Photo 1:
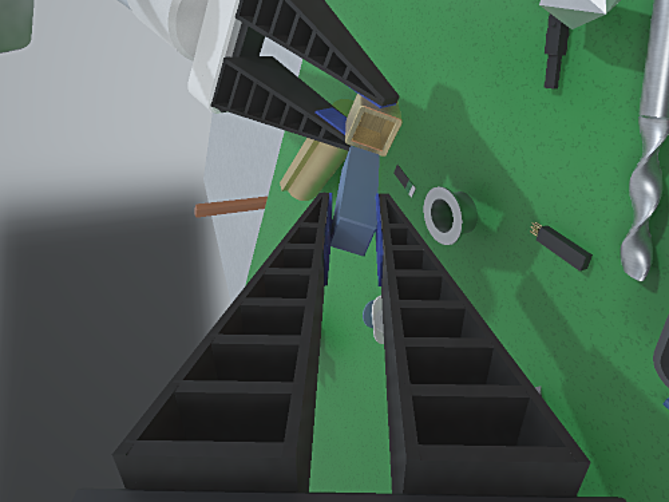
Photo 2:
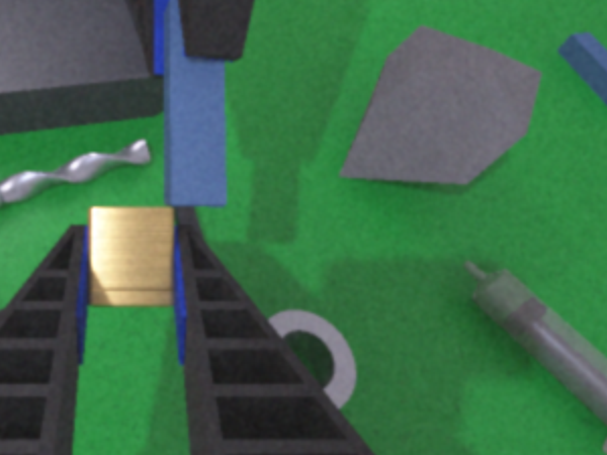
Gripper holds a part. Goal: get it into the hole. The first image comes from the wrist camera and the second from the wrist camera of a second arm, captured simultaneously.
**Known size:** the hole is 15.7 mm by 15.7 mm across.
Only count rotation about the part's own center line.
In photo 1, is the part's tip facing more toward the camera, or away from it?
Away

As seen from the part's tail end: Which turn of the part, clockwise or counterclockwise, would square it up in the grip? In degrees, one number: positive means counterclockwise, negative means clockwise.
17

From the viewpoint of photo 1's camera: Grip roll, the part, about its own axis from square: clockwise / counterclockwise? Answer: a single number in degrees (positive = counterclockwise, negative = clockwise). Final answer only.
-17
